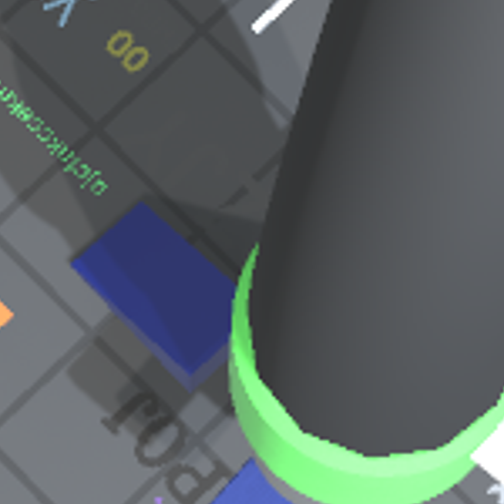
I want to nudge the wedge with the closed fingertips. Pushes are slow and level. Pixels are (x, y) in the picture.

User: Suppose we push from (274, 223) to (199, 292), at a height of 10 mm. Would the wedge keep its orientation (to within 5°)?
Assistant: Yes.
